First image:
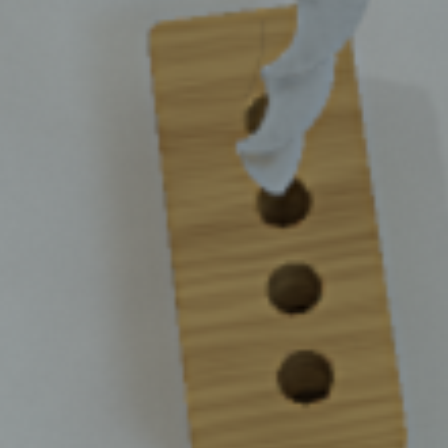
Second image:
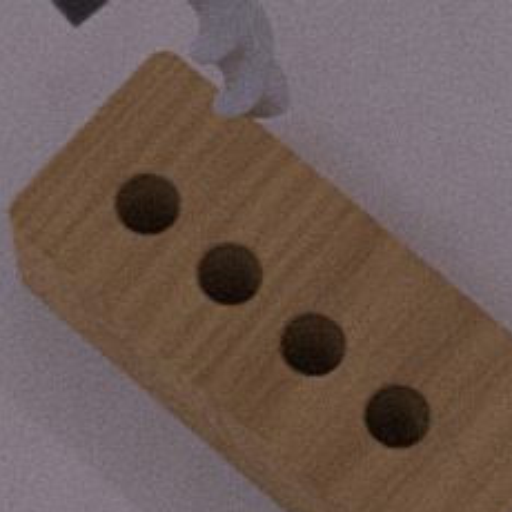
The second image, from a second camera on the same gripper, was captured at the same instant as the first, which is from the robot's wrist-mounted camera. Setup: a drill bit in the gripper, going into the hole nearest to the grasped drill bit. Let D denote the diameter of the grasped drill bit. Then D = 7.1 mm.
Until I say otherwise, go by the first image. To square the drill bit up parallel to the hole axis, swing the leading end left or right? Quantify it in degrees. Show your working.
Leading end at (262, 168)
30 mm back along its center line: (310, 41)
If it were straight, that would be at (235, 40)
The difference has a component of 74.1 px right
At about 10.74 px/mm, that's 74.1 / 10.74 = 6.9 mm
Its tail end leans asin(6.9 / 30) = 13° that way, so its leading end points left
So: 13° right

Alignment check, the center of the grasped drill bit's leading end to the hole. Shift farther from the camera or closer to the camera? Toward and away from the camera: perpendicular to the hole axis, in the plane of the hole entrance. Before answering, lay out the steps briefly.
The first image: leading end at (262, 168), hole at (294, 287)
The second image: leading end at (252, 100), hole at (230, 272)
Let g be the gap along the axis, d the offset away from the first image's camera, and s the offset to the right in the first image
s ≈ -0.9 mm
In the first image it looks 13.4 mm out along the axis: 0.33 g + 0.94 d + 0.01 s = 13.4
In the second image it looks 15.8 mm out along the axis: 0.32 g - 0.42 d - 0.85 s = 15.8
Solving: g = 45.0 mm, d = -1.5 mm
So: farther
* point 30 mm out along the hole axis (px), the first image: (277, 203)
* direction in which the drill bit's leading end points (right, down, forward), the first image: [-0.23, 0.26, 0.94]
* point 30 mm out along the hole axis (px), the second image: (249, 178)
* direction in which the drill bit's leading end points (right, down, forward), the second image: [0.17, 0.01, 0.99]
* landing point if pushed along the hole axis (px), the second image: (223, 257)
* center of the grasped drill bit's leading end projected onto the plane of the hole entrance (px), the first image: (289, 300)

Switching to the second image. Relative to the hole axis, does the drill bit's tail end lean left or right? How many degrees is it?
8° left

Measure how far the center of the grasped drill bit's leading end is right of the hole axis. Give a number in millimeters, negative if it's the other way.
-1.1

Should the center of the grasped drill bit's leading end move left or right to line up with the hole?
right
